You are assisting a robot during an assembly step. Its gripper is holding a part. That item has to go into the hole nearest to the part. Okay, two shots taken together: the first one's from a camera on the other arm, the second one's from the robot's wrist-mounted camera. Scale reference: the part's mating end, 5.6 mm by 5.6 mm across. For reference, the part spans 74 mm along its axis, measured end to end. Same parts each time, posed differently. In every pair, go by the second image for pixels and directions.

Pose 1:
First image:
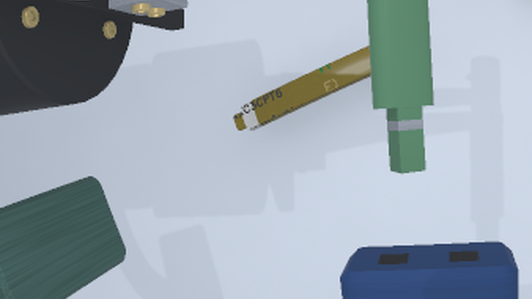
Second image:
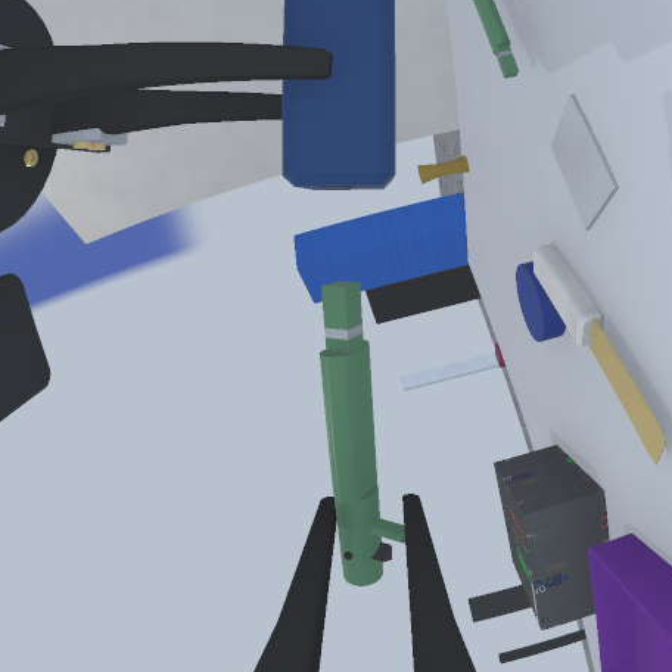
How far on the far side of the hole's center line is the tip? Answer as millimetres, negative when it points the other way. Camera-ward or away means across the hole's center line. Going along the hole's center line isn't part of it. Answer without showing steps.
4
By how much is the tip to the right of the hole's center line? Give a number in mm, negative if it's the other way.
1
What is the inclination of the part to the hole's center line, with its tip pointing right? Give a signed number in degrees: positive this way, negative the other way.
-3
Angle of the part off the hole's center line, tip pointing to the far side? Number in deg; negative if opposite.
1
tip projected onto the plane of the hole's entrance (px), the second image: (339, 187)
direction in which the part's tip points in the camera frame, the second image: [-0.05, -0.97, -0.25]

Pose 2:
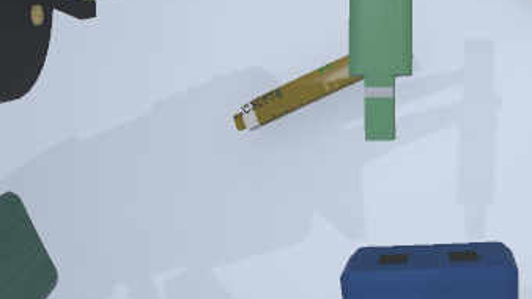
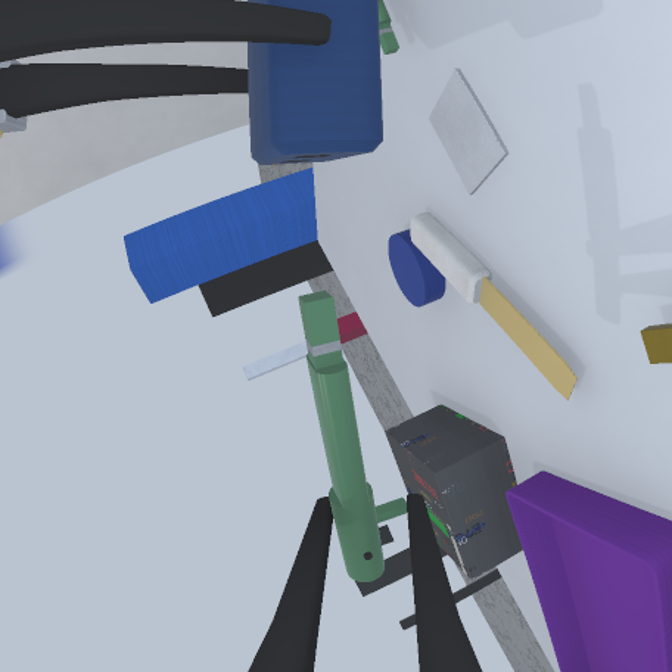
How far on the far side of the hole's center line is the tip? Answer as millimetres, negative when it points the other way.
-1
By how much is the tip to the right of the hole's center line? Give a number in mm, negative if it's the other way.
-1
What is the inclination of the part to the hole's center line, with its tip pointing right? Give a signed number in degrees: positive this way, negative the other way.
-5
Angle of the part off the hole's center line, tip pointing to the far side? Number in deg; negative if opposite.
-4
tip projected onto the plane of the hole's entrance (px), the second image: (307, 156)
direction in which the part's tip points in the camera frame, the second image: [-0.12, -0.92, -0.37]
